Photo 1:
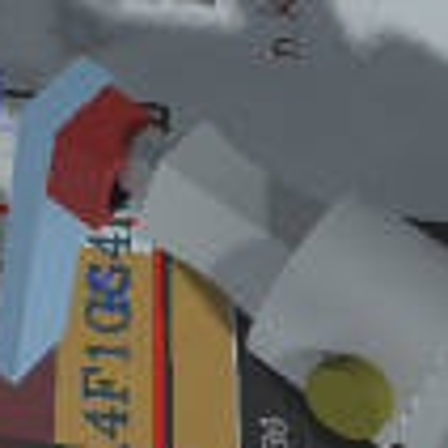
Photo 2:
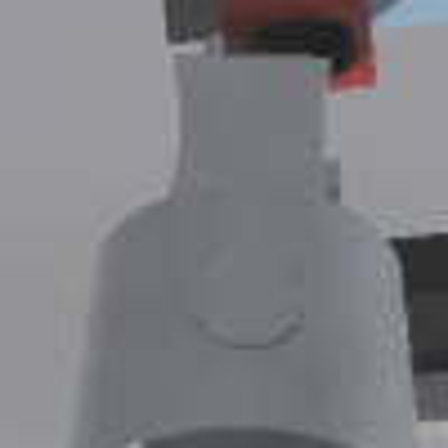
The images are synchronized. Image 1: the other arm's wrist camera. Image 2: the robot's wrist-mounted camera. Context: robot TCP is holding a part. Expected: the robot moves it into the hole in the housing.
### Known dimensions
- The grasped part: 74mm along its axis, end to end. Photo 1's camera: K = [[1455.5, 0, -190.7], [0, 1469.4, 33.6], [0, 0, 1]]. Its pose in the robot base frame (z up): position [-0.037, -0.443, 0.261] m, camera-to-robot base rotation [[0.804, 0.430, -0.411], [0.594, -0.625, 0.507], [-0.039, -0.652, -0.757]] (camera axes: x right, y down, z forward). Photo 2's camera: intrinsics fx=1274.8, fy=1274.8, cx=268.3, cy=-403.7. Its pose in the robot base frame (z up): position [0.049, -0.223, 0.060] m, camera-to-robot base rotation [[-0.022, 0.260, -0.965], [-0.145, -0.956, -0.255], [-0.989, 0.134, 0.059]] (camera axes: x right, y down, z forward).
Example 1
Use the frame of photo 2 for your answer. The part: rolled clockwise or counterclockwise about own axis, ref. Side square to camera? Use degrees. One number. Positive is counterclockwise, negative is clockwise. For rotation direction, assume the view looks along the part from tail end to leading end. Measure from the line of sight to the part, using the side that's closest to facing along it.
-1
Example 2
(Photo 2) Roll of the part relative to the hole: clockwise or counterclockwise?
Clockwise
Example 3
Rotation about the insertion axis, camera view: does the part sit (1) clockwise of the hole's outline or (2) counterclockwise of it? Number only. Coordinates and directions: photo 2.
1
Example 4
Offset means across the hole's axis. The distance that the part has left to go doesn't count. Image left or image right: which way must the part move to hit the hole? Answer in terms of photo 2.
Image right
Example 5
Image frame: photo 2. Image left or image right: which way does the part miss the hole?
Image left
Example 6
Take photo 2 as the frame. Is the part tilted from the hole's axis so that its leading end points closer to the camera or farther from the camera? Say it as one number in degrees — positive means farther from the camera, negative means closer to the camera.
0
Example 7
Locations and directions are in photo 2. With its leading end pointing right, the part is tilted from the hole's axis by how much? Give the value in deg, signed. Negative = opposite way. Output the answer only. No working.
0
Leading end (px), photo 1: (134, 155)
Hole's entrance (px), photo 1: (128, 177)
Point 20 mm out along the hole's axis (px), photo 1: (237, 253)
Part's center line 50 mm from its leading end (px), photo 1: (432, 361)
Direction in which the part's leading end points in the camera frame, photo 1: [-0.71, -0.52, 0.48]
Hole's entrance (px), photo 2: (300, 51)
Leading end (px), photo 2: (250, 56)
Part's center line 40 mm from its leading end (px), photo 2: (244, 390)
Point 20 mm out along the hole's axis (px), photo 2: (304, 193)
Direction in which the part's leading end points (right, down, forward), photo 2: [0.00, -0.40, 0.92]
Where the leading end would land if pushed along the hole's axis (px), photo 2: (250, 55)
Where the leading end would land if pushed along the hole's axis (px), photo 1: (134, 154)
